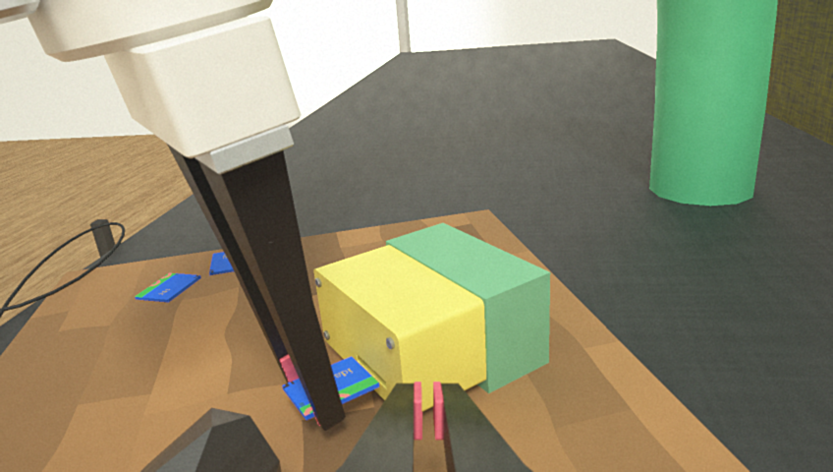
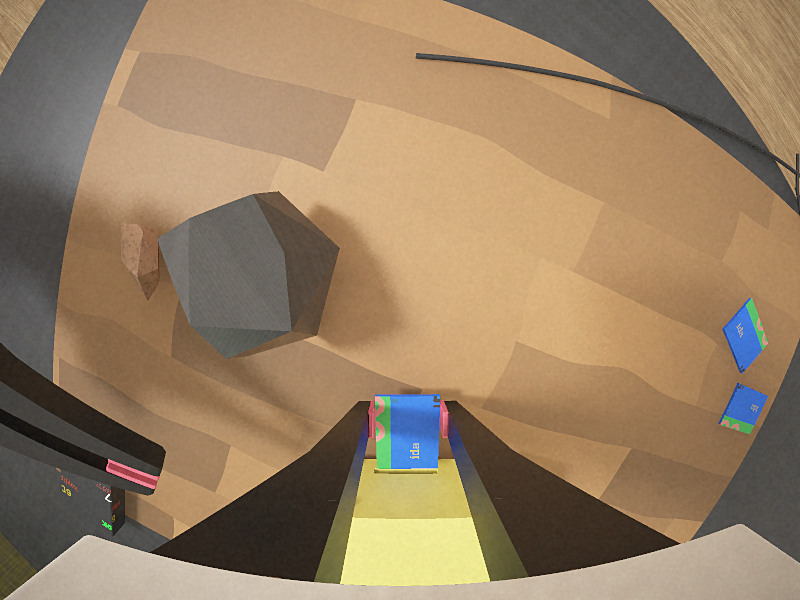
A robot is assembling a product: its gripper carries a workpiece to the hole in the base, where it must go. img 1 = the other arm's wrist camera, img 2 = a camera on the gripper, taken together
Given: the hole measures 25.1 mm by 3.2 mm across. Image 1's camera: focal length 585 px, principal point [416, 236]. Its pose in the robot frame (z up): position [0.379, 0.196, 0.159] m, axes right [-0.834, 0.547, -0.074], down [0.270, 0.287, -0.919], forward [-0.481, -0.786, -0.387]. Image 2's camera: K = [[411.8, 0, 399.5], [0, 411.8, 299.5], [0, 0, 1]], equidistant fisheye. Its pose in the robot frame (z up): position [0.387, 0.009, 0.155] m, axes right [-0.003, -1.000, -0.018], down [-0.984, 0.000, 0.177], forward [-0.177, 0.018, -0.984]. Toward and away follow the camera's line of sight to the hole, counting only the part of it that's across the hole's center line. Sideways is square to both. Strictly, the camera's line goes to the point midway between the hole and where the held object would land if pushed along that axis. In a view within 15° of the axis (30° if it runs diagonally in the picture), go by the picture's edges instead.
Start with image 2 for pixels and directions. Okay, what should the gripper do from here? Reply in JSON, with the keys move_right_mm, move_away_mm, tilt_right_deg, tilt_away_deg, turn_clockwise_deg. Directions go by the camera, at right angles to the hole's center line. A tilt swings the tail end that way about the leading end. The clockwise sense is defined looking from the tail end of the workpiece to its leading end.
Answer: {"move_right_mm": -0.5, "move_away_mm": 0.7, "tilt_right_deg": 0, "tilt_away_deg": 0, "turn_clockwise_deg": 1}
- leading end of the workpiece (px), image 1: [365, 370]
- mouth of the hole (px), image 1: [370, 370]
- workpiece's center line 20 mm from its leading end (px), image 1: [321, 389]
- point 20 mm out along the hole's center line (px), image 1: [327, 389]
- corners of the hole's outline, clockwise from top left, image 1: [356, 354], [385, 382], [386, 388], [357, 360]
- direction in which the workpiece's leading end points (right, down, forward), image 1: [0.83, -0.27, 0.48]
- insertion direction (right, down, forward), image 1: [0.83, -0.27, 0.48]
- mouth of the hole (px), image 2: [406, 471]
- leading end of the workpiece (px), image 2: [407, 467]
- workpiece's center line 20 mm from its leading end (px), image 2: [407, 424]
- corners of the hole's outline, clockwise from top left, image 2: [375, 468], [436, 468], [437, 473], [374, 472]
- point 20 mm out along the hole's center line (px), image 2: [406, 428]
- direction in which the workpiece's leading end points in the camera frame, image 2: [0.00, 0.98, 0.18]
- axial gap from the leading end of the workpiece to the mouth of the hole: 2 mm
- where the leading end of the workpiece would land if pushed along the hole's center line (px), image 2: [407, 472]
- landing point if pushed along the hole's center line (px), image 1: [370, 368]
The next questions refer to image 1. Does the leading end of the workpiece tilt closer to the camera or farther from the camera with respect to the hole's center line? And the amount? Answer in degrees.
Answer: 0.0°
